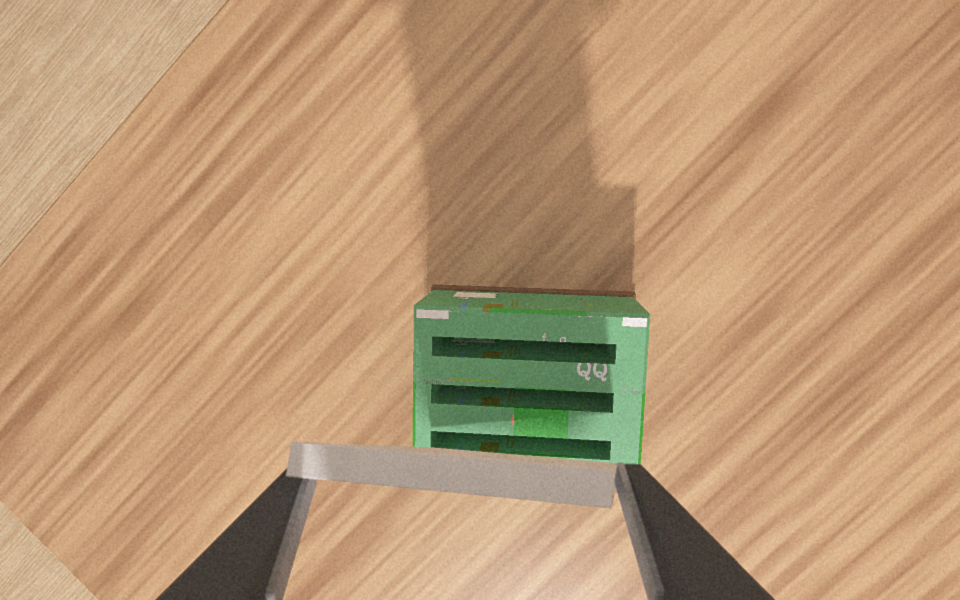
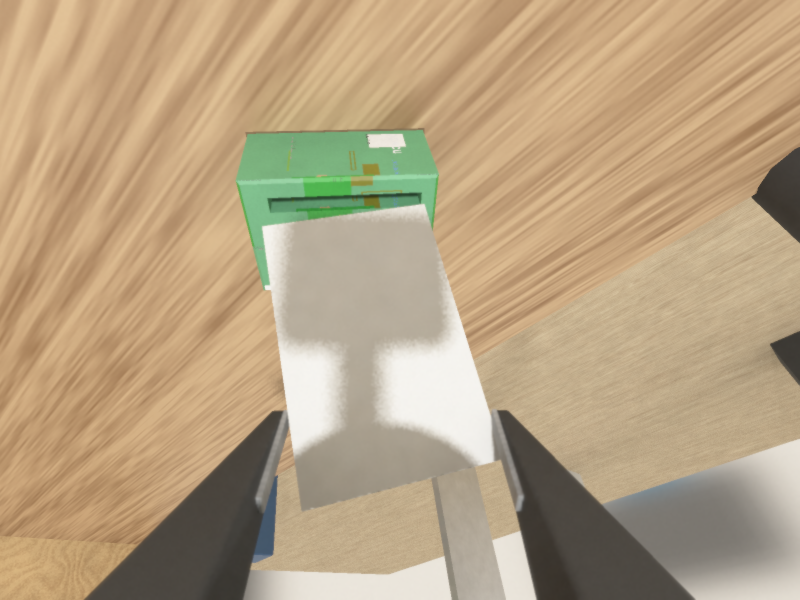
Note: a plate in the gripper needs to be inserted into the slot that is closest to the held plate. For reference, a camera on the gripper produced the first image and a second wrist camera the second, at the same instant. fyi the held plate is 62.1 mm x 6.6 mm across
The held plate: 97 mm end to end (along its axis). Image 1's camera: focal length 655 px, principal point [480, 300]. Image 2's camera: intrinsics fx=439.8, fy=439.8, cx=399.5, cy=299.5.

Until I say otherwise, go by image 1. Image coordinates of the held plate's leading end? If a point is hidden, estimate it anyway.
[519, 465]
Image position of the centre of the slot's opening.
[519, 445]
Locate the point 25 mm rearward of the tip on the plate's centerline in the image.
[507, 466]
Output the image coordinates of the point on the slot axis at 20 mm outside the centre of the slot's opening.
[517, 468]
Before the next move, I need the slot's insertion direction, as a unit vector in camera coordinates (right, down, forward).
[0.09, -0.14, 0.99]
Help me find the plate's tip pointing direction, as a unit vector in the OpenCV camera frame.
[0.21, 0.23, 0.95]
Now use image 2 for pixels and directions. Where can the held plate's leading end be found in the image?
[346, 219]
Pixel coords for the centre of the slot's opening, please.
[346, 202]
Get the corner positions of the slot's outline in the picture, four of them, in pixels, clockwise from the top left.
[267, 198], [421, 192], [420, 206], [270, 212]
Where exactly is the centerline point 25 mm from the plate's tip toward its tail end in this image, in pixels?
[358, 276]
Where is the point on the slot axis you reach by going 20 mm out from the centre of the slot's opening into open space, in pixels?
[348, 231]
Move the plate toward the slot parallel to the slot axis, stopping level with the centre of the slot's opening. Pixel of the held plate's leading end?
[344, 199]
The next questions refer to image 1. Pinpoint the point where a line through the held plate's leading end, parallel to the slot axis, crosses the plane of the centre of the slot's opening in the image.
[521, 449]
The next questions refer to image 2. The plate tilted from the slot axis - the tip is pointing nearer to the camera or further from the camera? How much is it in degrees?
Nearer, 21 degrees
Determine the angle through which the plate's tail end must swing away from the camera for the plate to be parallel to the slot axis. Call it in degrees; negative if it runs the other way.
-21
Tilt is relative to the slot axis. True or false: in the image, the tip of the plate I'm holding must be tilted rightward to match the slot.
True
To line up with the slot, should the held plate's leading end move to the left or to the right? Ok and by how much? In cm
Right, 0.07 cm
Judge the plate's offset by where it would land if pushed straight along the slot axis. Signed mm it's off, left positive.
0.7 mm
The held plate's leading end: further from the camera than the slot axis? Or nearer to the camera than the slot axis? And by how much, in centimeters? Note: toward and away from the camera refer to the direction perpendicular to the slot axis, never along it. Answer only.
Nearer, 0.14 cm
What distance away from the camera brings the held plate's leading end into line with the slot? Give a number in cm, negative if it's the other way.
0.14
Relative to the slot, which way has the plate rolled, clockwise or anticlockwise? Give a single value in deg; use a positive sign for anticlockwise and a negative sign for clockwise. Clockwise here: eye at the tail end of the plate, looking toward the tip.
0
